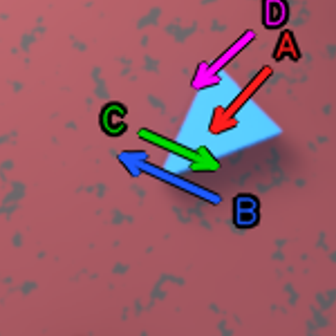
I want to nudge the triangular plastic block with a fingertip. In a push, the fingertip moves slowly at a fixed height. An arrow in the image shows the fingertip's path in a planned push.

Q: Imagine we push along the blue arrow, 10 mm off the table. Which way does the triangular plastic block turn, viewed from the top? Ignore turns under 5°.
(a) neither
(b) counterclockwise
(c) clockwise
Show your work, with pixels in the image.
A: The push goes from (216, 199) to (123, 156).
In the image, it goes mostly left.
The center of mass is at (217, 125).
The push's line passes below the center of mass.
Pushing left, below the center of mass, turns it clockwise.
Answer: c
